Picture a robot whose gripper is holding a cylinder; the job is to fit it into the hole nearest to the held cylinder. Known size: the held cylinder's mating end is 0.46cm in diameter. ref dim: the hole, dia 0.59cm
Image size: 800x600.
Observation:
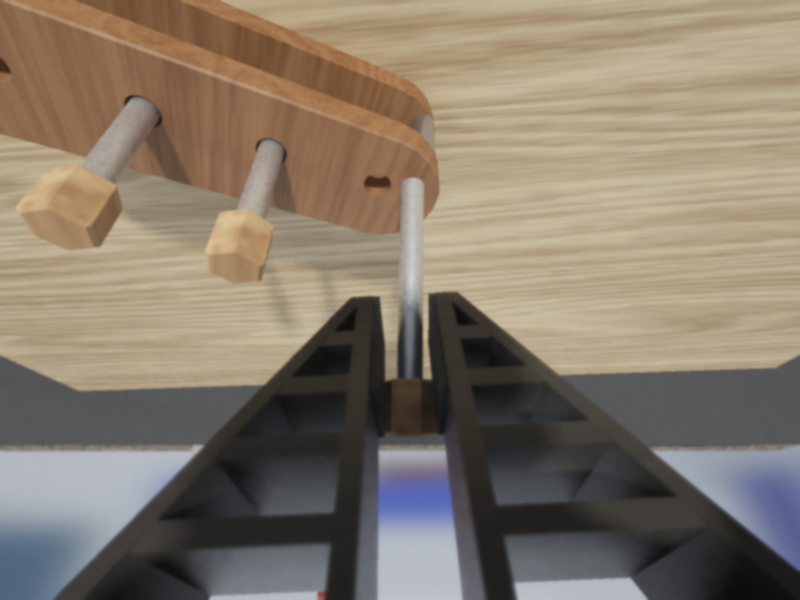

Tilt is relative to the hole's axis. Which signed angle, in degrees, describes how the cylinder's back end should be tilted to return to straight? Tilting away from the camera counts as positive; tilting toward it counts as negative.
-15°

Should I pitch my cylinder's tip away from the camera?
Yes.

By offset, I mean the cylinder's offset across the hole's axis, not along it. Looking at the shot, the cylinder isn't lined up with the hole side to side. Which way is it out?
Right

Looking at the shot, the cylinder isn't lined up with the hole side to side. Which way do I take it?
Left

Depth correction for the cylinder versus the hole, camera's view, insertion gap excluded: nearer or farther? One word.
farther

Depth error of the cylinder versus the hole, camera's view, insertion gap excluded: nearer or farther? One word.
nearer
